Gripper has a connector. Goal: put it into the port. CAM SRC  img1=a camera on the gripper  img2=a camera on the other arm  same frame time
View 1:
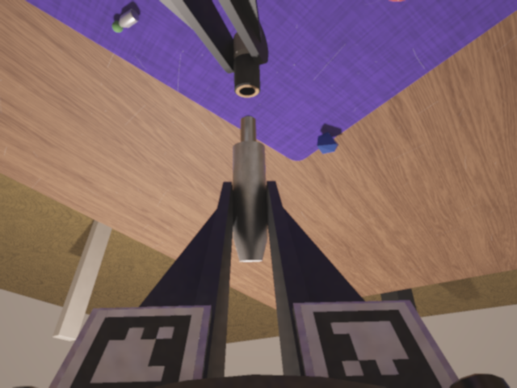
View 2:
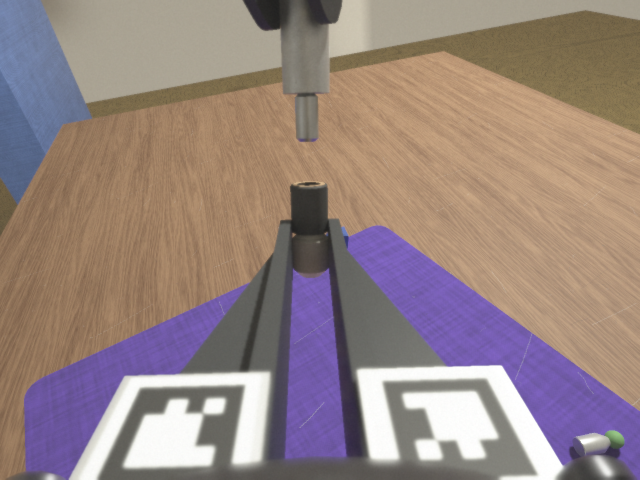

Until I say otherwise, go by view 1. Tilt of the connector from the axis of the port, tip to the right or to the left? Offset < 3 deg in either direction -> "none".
none
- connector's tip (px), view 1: (248, 117)
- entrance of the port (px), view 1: (247, 91)
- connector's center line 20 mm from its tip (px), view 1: (249, 172)
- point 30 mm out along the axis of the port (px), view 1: (249, 172)
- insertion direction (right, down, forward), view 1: [-0.02, -0.97, 0.25]
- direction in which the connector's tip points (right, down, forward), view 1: [-0.02, -0.97, 0.25]
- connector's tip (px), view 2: (307, 141)
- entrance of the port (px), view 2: (308, 184)
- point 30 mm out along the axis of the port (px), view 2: (305, 53)
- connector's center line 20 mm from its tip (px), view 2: (305, 51)
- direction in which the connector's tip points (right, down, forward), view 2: [0.02, 0.96, 0.28]
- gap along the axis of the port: 10.3 mm
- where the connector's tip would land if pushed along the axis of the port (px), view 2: (308, 184)
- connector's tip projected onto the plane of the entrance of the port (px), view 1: (247, 91)
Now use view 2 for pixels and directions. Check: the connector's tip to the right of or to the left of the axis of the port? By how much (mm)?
0.1 mm left
